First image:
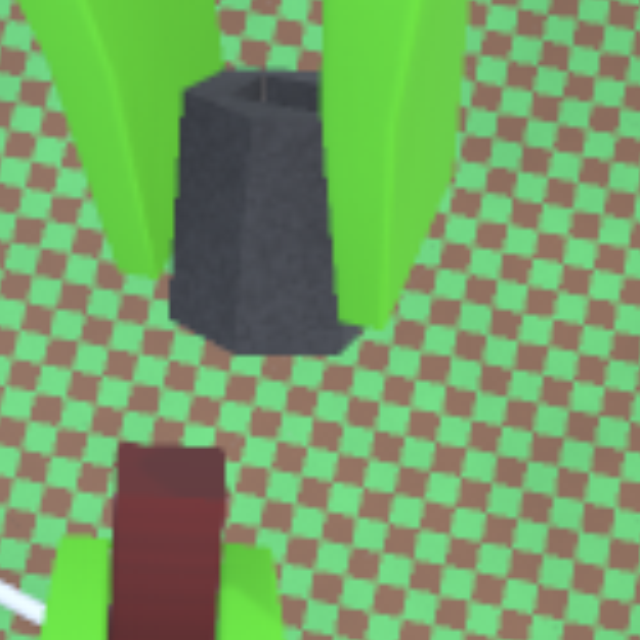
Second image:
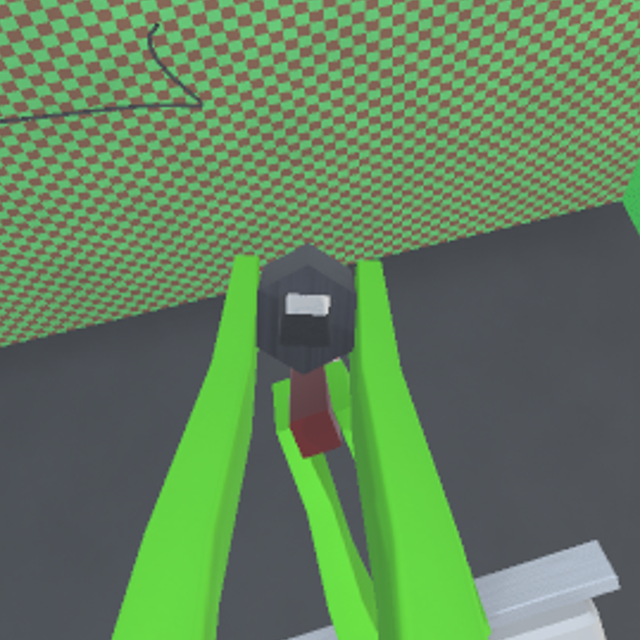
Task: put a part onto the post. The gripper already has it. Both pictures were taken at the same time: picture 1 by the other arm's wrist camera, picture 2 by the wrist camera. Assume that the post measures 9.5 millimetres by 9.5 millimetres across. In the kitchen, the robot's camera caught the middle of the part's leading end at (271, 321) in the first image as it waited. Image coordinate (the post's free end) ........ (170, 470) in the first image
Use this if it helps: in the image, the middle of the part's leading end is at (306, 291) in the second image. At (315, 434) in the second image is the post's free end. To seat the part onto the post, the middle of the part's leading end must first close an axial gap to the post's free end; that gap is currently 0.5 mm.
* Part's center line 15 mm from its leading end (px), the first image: (285, 176)
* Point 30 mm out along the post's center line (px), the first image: (193, 127)
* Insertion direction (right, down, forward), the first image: [-0.05, 0.84, 0.55]
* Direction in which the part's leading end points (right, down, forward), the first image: [-0.06, 0.86, 0.51]
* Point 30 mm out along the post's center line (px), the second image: (317, 504)
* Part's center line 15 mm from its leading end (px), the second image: (305, 309)
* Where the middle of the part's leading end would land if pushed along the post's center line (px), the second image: (306, 291)
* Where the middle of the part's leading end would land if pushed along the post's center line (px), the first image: (271, 326)

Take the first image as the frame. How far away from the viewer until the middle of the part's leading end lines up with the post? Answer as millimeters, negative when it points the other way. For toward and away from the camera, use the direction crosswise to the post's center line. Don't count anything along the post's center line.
-32

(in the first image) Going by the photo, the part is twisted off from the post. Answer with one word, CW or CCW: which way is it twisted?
CW

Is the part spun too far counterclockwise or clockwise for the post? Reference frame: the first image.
Clockwise

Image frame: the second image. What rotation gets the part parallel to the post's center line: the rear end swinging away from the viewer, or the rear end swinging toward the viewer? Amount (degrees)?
2° away

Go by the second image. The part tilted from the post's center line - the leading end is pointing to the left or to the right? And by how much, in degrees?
1° right
